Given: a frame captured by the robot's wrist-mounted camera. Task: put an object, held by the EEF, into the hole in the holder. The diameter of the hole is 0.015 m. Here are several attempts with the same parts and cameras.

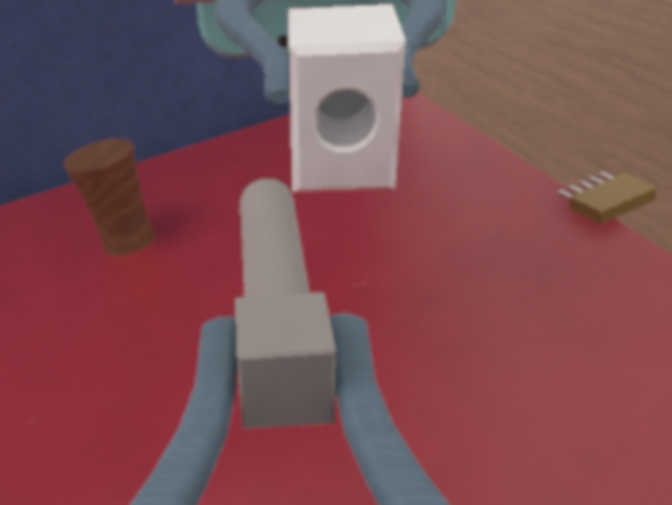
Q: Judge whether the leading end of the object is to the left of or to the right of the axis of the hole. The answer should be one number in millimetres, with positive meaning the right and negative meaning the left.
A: -20.2
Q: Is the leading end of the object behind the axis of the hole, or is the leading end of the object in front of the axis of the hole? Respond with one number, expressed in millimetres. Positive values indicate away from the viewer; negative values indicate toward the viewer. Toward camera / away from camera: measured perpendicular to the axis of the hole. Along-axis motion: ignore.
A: 15.4

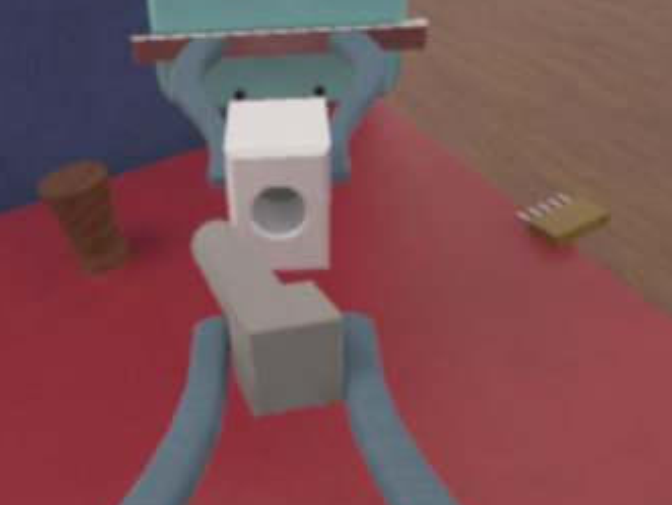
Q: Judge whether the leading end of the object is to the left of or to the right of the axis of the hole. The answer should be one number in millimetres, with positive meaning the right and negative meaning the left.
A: -15.6
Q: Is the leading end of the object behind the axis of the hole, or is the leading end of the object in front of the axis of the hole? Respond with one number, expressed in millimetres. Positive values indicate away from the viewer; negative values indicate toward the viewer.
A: 2.2

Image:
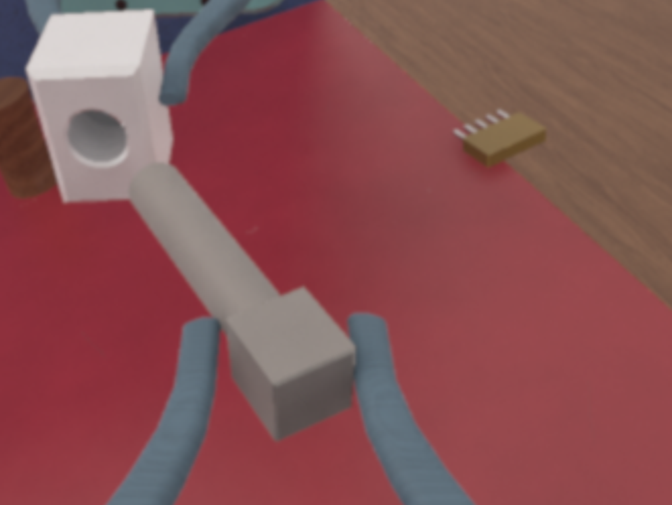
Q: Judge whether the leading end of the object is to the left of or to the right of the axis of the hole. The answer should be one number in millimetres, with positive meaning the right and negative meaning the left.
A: 16.2

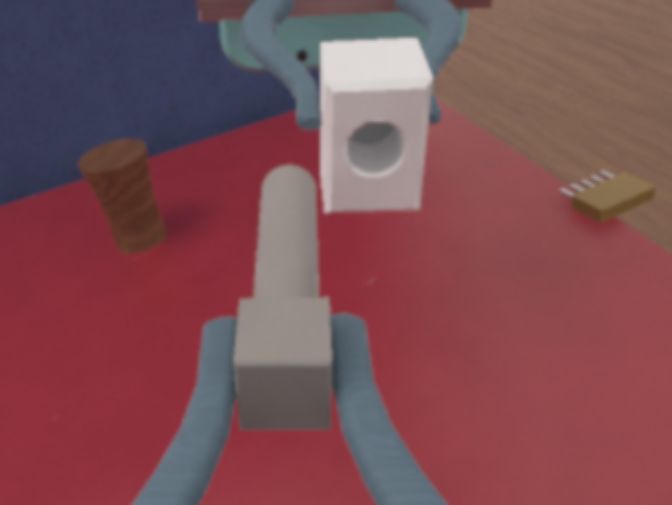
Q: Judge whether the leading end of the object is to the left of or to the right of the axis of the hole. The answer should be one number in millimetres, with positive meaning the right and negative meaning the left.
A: -23.0

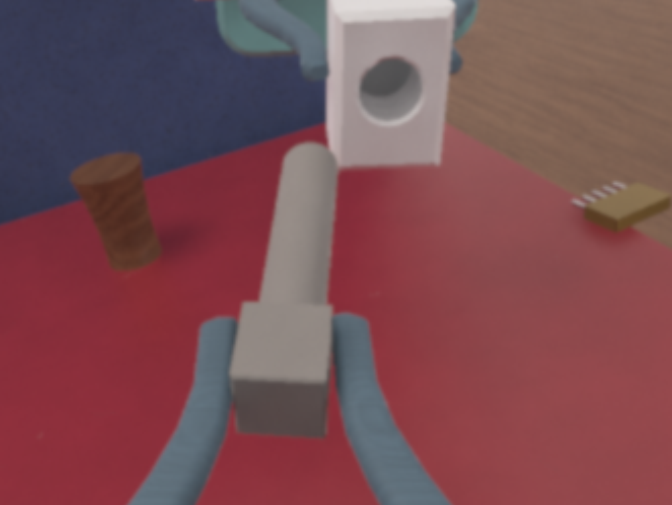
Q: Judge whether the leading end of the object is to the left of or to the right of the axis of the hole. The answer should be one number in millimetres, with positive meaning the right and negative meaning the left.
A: -22.1
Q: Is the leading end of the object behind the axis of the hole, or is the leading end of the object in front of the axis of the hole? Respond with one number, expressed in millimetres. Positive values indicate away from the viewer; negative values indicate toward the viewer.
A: 9.6
